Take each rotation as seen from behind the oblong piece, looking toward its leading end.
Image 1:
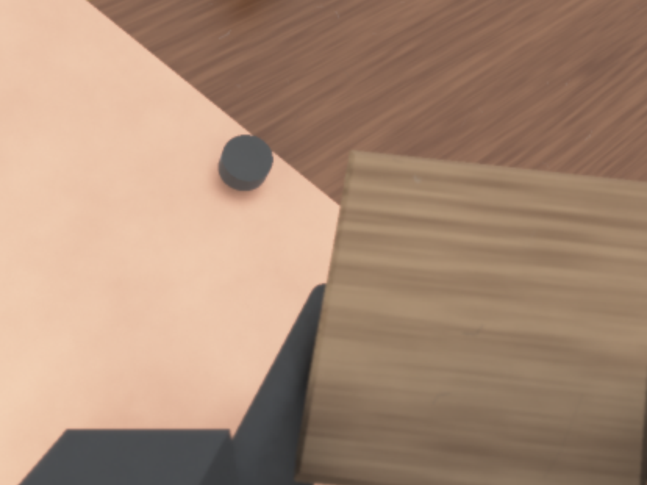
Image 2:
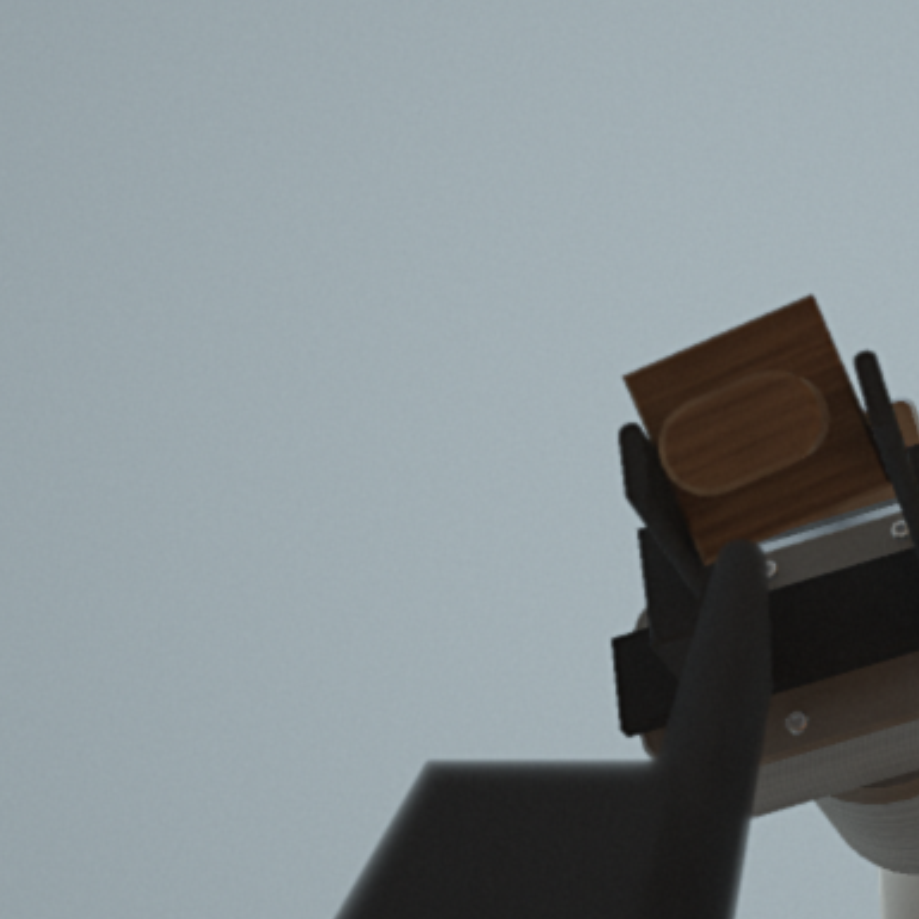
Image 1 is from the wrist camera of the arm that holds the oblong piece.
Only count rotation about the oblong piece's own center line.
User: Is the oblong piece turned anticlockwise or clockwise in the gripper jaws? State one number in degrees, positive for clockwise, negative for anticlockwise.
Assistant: 6
